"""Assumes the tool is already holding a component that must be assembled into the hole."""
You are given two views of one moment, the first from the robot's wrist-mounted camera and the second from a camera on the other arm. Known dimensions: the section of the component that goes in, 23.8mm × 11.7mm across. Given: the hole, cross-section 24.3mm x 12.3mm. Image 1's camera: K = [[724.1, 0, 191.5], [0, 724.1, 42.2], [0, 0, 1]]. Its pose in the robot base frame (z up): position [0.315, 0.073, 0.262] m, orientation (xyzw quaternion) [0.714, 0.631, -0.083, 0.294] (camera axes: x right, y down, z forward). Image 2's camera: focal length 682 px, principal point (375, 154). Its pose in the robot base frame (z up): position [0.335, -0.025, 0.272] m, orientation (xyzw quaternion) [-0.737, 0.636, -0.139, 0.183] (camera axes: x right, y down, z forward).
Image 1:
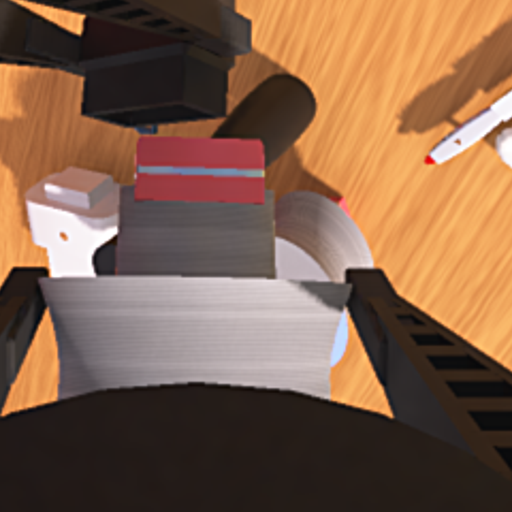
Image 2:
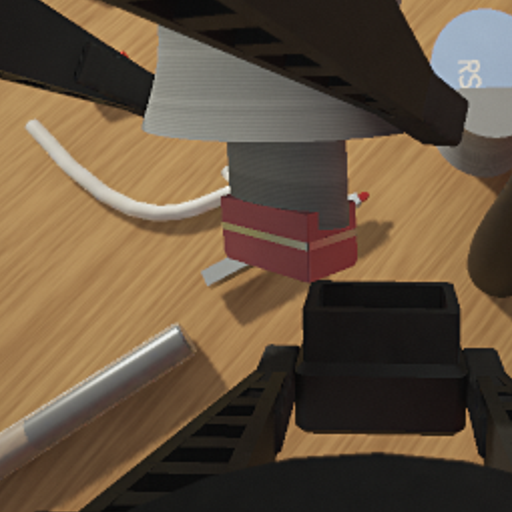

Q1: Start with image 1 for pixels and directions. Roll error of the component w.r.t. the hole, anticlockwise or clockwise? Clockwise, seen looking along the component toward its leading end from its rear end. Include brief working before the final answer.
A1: Across its leading end, its midline runs from (139, 142) to (255, 146)
Matched to the hole, that would run from (152, 150) to (247, 137)
So it's rolled about 41° clockwise
So: Clockwise

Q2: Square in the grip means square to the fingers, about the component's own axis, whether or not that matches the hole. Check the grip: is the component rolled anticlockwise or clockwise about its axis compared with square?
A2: Clockwise

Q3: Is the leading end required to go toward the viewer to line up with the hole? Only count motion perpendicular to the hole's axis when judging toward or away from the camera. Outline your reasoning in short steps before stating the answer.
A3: Image 1: leading end at (198, 144), hole at (152, 115)
Image 2: leading end at (289, 261), hole at (382, 295)
Let g be the gap along the axis, d the offset away from image 1's camera, and s the offset to the right in image 1
s ≈ 9.6 mm
In image 1 it looks 4.9 mm out along the axis: 0.98 g + 0.21 d - 0.01 s = 4.9
In image 2 it looks -16.9 mm across the axis (right is positive): 0.62 d - 0.79 s = -16.9
Solving: g = 8.3 mm, d = -15.0 mm
So: No

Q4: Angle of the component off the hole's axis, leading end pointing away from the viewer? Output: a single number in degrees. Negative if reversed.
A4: 2
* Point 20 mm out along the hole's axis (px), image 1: (146, 209)
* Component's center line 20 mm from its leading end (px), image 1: (196, 251)
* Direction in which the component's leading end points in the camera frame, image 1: [0.02, -0.94, 0.35]
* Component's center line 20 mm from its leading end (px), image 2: (283, 153)
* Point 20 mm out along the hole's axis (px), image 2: (383, 193)
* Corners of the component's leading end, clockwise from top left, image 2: (226, 257), (273, 243), (355, 265), (308, 283)
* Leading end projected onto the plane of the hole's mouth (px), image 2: (289, 305)
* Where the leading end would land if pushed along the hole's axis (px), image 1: (199, 101)

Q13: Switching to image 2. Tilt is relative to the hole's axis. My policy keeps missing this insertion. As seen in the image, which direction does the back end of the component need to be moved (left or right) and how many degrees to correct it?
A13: Right, 3 degrees

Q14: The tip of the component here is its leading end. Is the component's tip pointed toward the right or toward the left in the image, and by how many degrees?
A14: Toward the right, 3°
